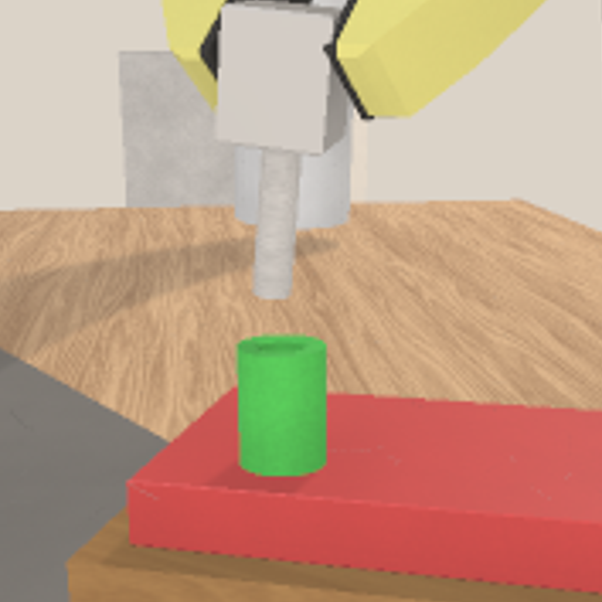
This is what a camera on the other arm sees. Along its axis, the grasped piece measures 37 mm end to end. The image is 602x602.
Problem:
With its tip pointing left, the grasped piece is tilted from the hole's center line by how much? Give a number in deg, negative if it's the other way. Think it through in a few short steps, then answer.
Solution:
Tip at [271, 293]
30 mm back along its center line: [287, 67]
If it were straight, that would be at [267, 64]
The difference has a component of 19.9 px right
At about 7.87 px/mm, that's 19.9 / 7.87 = 2.5 mm
Its rear end leans asin(2.5 / 30) = 5° that way, so its tip points left
So: 5
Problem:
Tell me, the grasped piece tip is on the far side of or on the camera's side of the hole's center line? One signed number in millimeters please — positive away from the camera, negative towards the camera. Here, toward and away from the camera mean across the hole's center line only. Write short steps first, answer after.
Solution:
Tip at [271, 293], hole at [281, 345]
Gap along the axis ≈ 5.7 mm
Pushed straight in, it lands at [272, 334]
Its miss has a component of 11.3 px away from the camera
Scale that way ≈ 1.84 px/mm
Offset = 11.3 / 1.84 = 6.1 mm
So: 6.1
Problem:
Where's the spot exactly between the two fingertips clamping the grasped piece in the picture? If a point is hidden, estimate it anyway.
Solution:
[283, 87]
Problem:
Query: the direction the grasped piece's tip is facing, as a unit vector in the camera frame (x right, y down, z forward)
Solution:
[-0.09, 0.92, 0.38]
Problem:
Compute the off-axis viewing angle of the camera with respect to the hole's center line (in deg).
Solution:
75
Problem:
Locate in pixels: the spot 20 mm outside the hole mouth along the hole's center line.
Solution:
[278, 193]
